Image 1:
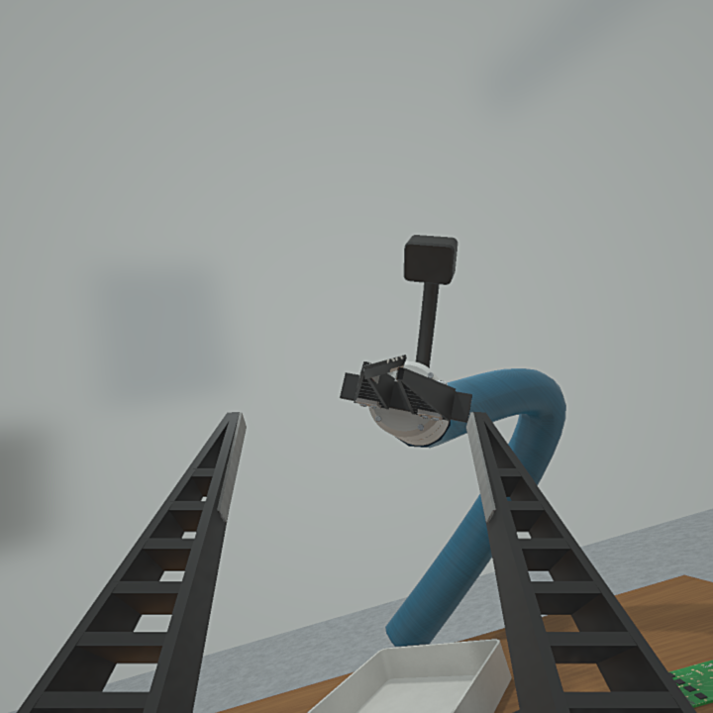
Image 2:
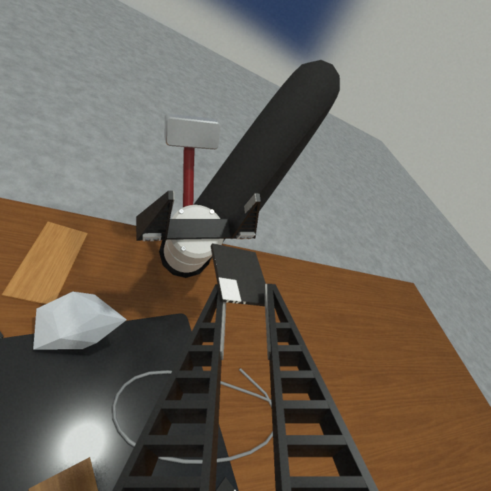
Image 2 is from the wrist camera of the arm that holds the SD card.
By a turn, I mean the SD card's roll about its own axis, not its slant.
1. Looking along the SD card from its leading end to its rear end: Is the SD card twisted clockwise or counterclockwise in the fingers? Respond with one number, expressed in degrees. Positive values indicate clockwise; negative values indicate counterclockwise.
-28
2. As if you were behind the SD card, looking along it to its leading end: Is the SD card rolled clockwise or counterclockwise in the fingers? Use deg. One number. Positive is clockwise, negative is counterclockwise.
+28
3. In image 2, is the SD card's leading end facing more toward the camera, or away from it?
Away
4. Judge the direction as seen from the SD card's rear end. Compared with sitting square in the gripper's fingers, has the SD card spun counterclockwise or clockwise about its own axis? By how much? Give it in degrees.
28° clockwise
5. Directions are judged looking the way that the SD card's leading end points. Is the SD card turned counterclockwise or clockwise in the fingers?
Clockwise
